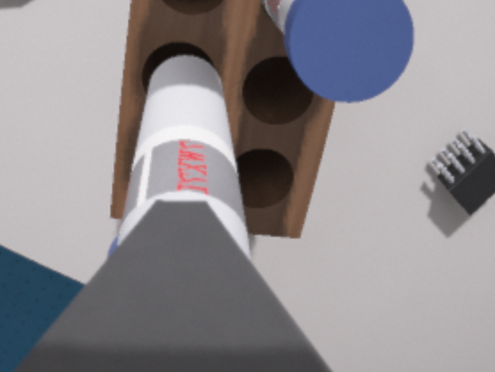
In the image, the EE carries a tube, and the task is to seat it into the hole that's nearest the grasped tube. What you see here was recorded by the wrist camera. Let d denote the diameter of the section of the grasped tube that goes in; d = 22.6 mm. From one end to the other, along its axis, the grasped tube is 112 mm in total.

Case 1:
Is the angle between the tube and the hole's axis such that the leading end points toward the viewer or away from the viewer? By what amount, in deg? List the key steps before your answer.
If it were straight, the tube would be seen about 19° from end-on
It's seen about 19° from end-on
Its back end leans 19 - 19 = 0°
Answer: 0 degrees
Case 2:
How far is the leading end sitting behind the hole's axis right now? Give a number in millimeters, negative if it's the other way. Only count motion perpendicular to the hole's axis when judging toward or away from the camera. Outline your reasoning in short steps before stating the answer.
Leading end at (185, 89), hole at (178, 77)
Gap along the axis ≈ 7.2 mm
Pushed straight in, it lands at (185, 82)
Its miss has a component of 4.5 px away from the viewer
Scale that way ≈ 2.95 px/mm
Offset = 4.5 / 2.95 = 1.5 mm
Answer: 1.5
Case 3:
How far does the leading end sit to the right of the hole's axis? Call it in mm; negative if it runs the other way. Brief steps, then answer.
Leading end at (185, 89), hole at (178, 77)
Gap along the axis ≈ 7.2 mm
Pushed straight in, it lands at (185, 82)
Its miss has a component of 7.0 px to the right
Scale that way ≈ 3.1 px/mm
Offset = 7.0 / 3.1 = 2.3 mm
Answer: 2.3
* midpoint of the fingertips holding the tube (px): (180, 299)
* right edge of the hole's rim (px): (216, 79)
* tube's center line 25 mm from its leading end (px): (185, 120)
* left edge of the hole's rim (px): (141, 76)
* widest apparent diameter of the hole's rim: 74 px
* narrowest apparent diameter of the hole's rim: 70 px
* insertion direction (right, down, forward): [-0.01, -0.39, 0.92]
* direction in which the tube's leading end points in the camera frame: [-0.01, -0.39, 0.92]
